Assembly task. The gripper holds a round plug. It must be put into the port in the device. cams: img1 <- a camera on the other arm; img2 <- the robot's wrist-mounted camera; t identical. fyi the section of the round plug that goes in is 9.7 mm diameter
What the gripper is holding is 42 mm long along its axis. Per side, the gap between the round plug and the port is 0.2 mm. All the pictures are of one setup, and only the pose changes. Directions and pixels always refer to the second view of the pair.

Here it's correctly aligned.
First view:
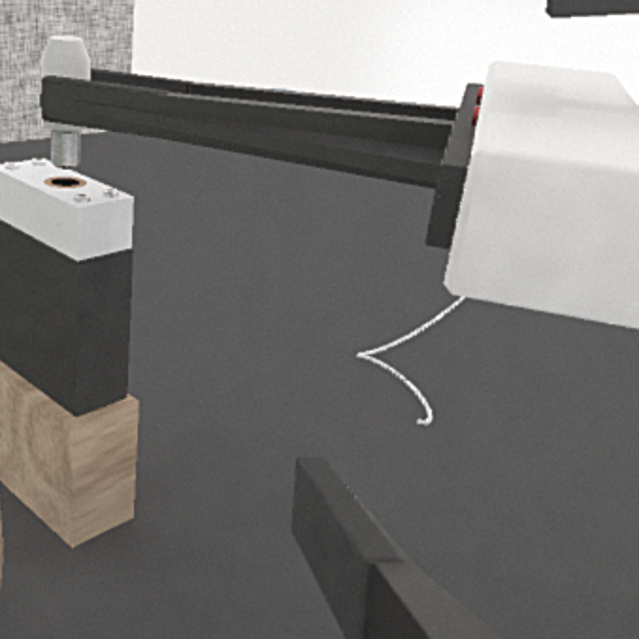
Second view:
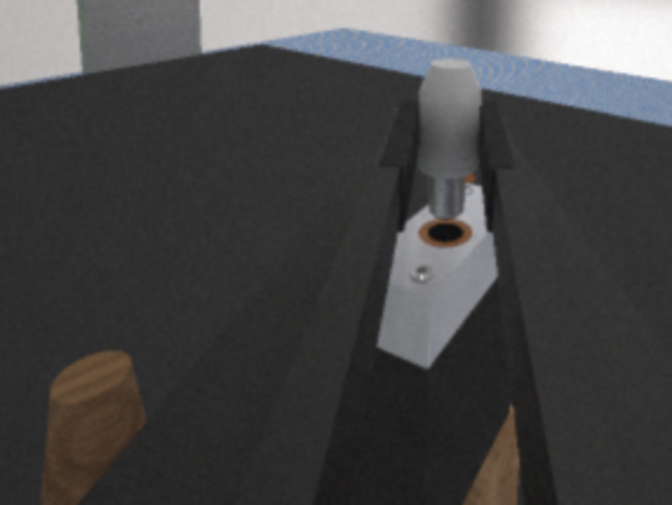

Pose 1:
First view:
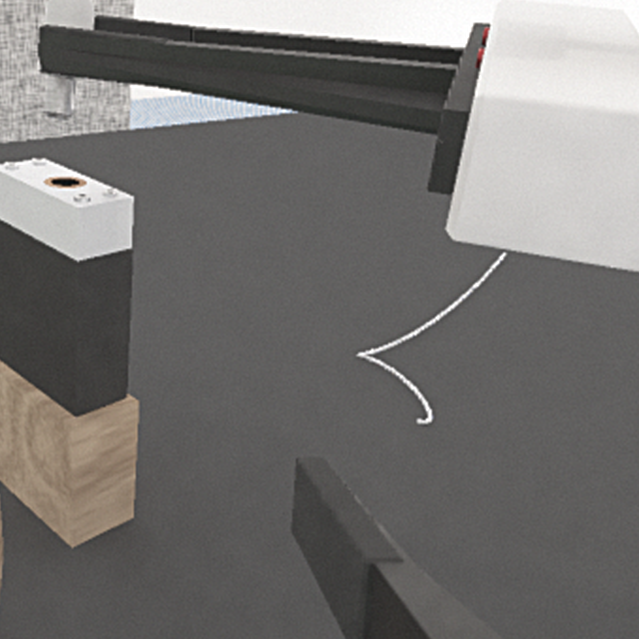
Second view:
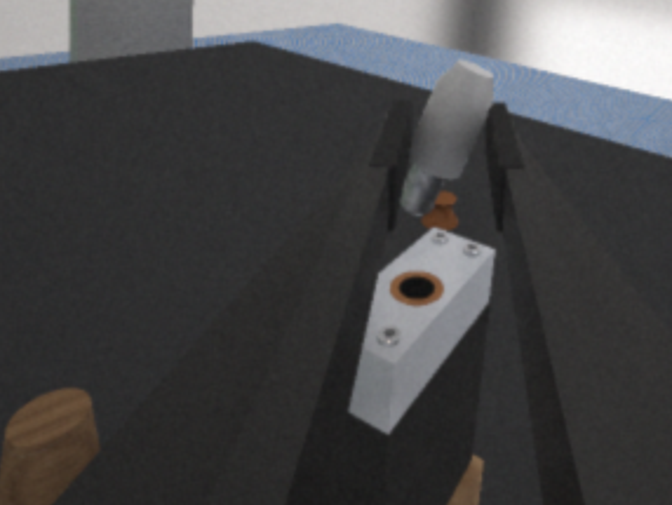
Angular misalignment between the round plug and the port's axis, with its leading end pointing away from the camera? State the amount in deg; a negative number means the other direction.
0
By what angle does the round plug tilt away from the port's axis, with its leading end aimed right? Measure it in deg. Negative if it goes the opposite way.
-18
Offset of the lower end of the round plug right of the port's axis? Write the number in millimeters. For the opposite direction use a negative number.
-3
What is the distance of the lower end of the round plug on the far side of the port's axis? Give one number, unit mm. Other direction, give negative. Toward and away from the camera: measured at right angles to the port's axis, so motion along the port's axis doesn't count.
2
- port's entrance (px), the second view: (416, 287)
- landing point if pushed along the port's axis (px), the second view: (405, 283)

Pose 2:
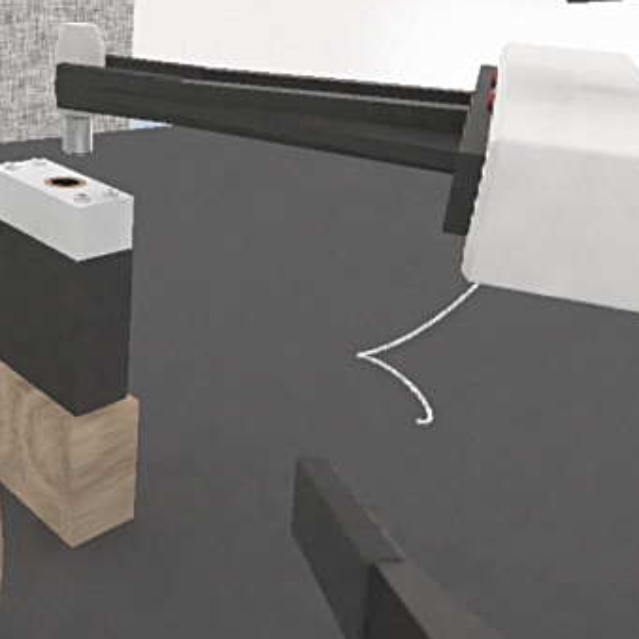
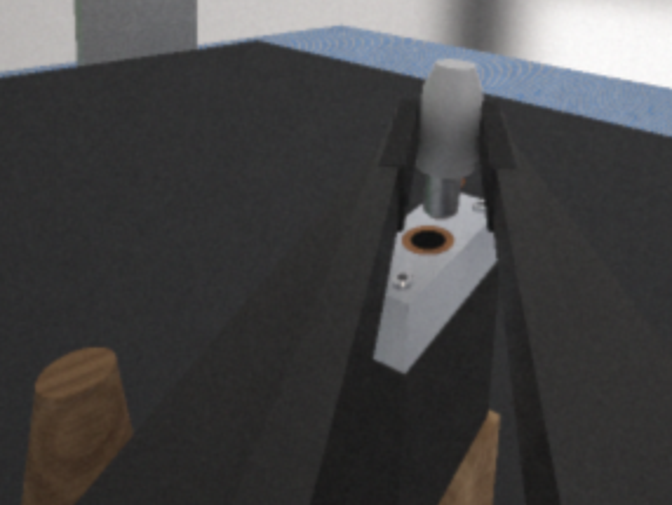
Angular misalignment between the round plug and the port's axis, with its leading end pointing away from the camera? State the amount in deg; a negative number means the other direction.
0
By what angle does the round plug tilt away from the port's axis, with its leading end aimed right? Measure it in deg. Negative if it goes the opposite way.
-2
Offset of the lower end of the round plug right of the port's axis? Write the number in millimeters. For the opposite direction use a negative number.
3
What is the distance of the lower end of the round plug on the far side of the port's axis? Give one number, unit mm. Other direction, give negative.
-3
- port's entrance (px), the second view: (428, 239)
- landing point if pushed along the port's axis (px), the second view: (438, 246)
